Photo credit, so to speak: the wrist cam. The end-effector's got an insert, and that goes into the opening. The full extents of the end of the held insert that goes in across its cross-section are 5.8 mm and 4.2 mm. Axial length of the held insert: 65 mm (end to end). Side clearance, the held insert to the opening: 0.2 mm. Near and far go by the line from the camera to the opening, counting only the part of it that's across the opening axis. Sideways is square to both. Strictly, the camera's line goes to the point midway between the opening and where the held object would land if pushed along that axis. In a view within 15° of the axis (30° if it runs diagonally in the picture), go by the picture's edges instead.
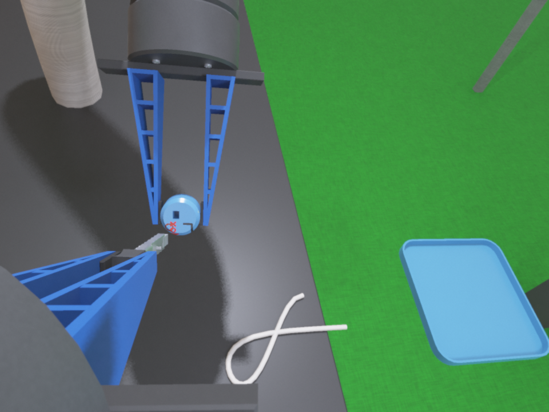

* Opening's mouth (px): x=176, y=215
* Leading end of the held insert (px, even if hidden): x=164, y=238
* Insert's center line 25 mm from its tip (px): x=152, y=248
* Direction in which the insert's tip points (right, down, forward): [-0.03, -0.11, 0.99]
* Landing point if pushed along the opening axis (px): x=176, y=215

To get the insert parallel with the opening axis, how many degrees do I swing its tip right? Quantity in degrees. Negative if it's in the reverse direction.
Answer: -8

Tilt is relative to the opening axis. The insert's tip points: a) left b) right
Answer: b

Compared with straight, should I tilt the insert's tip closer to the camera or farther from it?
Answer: Closer to the camera.

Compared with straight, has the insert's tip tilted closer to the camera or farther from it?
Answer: Farther from the camera.

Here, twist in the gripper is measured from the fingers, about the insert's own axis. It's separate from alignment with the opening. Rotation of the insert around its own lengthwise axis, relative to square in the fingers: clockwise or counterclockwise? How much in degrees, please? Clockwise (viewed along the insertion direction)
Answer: Can't tell exactly from this view: somewhere between 24° clockwise and 6° counterclockwise. A closer look or another angle would help.

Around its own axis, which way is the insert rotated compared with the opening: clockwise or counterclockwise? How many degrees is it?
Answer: Unclear from this view: somewhere between 23° clockwise and 8° counterclockwise. A closer look or another angle would help.
